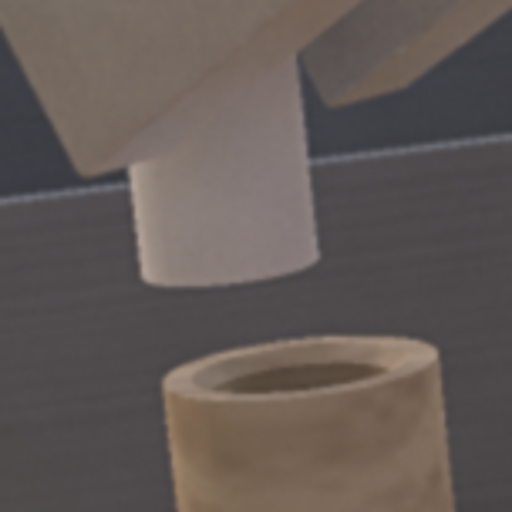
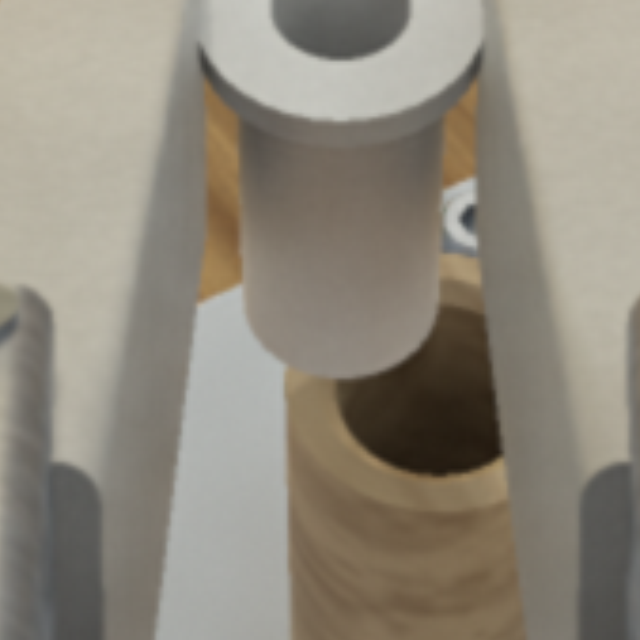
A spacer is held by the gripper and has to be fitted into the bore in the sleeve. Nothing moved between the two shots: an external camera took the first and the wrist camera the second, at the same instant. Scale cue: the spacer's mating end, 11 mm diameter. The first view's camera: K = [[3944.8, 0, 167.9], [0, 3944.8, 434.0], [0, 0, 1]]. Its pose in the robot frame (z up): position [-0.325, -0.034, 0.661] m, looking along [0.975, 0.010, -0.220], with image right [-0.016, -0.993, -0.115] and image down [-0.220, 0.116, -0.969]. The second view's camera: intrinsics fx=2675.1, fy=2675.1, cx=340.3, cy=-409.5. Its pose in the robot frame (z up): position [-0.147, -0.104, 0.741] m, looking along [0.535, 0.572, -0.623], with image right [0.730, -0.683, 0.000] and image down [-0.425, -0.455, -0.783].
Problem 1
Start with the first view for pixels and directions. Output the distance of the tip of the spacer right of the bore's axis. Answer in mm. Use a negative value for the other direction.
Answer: -3.6

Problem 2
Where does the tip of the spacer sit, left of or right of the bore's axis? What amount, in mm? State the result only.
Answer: Left, 3.6 mm

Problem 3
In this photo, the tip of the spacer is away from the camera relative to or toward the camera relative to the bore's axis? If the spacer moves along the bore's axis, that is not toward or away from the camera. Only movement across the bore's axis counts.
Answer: Toward

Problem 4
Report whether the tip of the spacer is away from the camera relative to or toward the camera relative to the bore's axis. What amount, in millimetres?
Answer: Toward, 4.2 mm

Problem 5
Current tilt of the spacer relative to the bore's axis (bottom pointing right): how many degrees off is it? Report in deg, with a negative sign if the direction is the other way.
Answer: 0

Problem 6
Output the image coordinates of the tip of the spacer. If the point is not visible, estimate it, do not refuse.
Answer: (230, 267)

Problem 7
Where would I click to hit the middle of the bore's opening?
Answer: (299, 367)

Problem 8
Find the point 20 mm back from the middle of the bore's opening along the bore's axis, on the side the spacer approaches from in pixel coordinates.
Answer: (265, 56)

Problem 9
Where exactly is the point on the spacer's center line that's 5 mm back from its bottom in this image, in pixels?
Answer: (221, 188)

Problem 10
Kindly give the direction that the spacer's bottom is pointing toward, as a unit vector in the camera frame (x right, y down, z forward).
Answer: [0.12, 0.97, 0.22]

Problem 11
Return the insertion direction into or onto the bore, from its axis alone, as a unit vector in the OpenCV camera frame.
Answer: [0.12, 0.97, 0.22]

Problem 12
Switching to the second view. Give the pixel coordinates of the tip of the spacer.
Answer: (340, 295)

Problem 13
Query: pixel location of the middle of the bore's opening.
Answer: (436, 376)

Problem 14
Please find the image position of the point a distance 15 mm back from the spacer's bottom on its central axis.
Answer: (340, 118)

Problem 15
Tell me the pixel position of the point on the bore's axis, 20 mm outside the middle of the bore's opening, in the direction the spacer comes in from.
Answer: (444, 151)

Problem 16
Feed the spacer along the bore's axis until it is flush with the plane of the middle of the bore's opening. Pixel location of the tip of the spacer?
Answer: (340, 377)

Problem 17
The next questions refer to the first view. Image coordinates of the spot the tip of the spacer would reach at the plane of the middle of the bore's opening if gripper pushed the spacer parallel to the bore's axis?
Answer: (243, 387)

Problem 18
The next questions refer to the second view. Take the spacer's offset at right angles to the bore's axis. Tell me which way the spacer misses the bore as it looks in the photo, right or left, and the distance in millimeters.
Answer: Left, 5.5 millimeters

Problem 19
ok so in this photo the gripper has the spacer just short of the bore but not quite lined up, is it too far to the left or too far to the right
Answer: too far to the left

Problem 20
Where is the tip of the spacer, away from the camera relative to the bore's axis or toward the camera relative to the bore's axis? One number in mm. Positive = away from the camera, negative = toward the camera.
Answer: -0.2

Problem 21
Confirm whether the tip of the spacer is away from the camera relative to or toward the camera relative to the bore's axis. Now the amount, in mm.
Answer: Toward, 0.2 mm
